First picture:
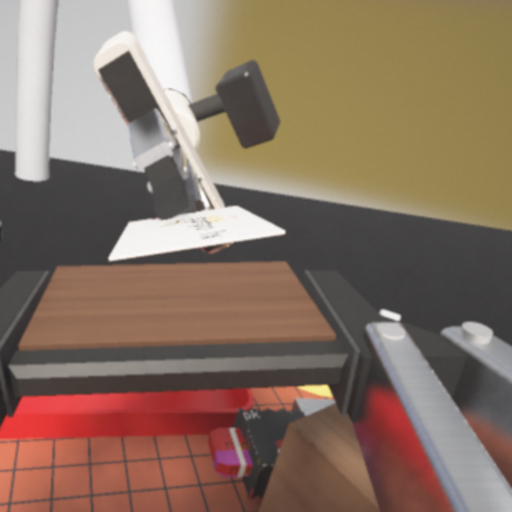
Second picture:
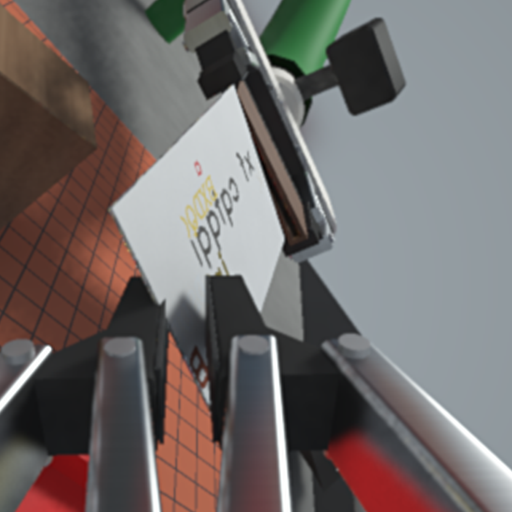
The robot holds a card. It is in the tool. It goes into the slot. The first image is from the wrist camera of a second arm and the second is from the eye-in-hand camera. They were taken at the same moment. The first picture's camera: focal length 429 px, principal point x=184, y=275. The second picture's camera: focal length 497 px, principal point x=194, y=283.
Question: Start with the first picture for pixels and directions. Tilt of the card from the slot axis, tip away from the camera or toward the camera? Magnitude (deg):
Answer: Toward, 11°
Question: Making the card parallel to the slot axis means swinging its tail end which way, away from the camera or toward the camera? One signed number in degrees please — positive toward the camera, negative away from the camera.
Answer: 11
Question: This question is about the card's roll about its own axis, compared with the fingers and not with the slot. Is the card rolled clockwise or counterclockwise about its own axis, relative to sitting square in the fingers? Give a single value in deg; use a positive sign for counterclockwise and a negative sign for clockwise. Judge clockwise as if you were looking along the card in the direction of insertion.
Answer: 22
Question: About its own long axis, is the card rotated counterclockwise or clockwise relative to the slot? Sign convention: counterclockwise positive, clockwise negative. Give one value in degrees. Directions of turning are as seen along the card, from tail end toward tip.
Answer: -8
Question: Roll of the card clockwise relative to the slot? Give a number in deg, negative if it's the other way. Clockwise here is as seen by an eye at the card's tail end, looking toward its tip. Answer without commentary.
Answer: 8
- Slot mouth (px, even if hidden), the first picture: x=173, y=276
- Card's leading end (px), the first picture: x=197, y=245
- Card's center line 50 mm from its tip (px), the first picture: x=187, y=224
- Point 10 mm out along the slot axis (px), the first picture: x=172, y=261
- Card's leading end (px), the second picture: x=259, y=167
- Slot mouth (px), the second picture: x=265, y=174
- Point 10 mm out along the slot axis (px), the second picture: x=265, y=183
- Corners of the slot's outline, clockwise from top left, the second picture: x=228, y=106, x=234, y=103, x=298, y=235, x=293, y=237
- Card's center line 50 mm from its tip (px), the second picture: x=220, y=242
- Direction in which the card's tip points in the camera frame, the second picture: [0.30, -0.55, 0.78]
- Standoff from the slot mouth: 17.3 mm
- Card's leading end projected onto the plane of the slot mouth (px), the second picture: x=260, y=153
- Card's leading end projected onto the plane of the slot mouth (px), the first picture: x=203, y=270
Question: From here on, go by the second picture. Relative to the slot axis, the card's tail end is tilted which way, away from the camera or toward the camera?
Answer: Away
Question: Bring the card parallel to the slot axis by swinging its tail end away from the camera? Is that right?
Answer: No
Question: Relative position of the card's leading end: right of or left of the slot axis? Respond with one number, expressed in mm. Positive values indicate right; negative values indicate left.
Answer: -2.1
